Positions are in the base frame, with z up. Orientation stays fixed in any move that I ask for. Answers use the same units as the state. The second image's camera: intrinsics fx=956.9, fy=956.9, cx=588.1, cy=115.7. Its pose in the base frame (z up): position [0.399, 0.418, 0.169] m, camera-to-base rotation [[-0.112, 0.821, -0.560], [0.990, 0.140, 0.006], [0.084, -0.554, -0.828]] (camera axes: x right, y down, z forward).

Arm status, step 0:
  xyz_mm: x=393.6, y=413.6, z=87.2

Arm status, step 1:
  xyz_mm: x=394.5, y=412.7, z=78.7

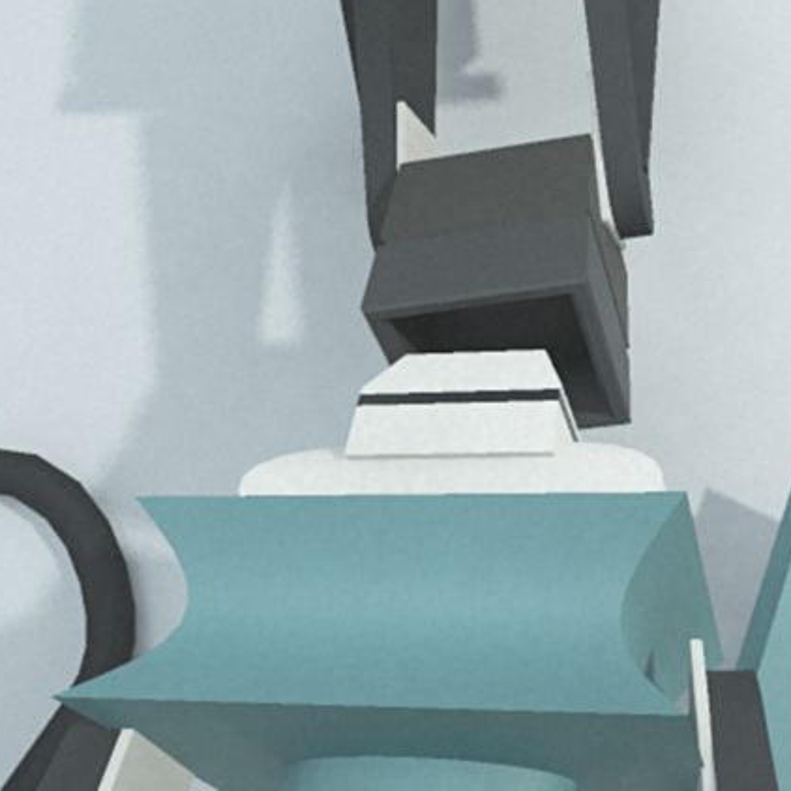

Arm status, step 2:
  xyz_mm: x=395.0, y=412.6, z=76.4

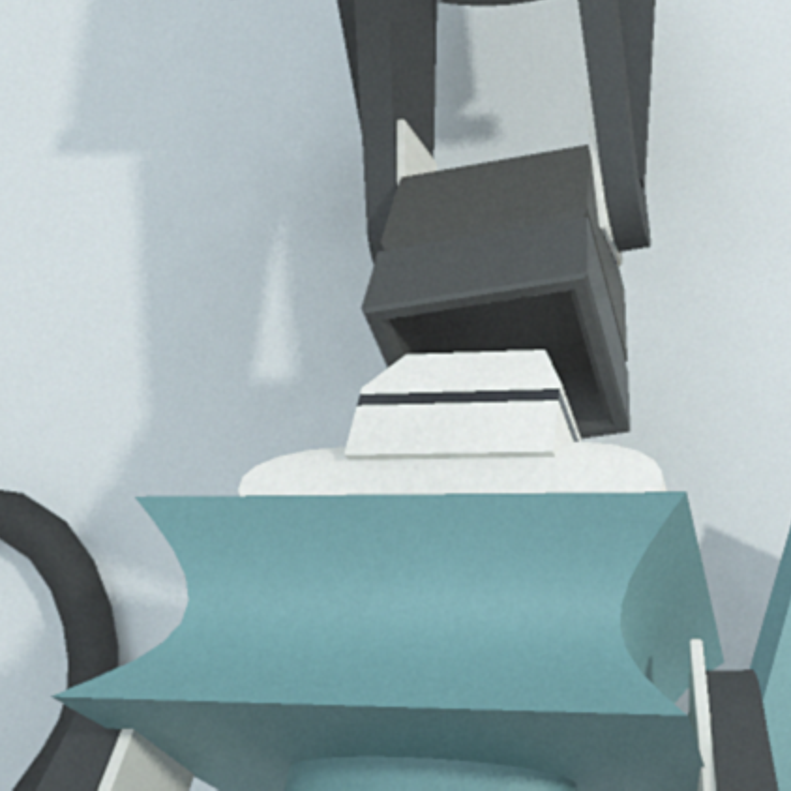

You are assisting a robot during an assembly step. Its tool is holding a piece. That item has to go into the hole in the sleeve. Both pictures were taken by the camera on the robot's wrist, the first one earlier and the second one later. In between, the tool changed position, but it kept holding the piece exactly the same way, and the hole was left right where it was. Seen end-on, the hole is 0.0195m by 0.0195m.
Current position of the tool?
x=395.0, y=412.6, z=76.4
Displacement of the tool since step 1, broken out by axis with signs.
x=0.5, y=-0.1, z=-2.3
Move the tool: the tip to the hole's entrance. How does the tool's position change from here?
x=-3.1, y=0.6, z=-4.4
